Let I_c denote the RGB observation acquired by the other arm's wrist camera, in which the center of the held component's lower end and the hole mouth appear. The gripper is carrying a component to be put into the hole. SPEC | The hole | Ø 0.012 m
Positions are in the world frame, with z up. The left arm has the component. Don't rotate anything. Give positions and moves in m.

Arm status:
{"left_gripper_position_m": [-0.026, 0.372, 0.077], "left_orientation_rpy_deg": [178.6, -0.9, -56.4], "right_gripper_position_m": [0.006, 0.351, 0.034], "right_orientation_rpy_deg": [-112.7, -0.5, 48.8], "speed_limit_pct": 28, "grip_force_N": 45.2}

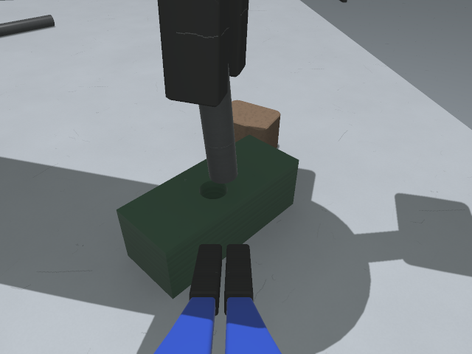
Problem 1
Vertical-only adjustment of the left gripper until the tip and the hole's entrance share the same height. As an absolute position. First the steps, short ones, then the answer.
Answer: Now at [-0.026, 0.372, 0.077]
Move by [0.000, 0.000, -0.009]
x: -0.026 + 0.000 = -0.026
y: 0.372 + 0.000 = 0.372
z: 0.077 - 0.009 = 0.068
Answer: [-0.026, 0.372, 0.068]

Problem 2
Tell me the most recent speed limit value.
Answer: 28%

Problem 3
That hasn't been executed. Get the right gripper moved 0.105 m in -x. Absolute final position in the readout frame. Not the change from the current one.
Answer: [-0.099, 0.351, 0.034]
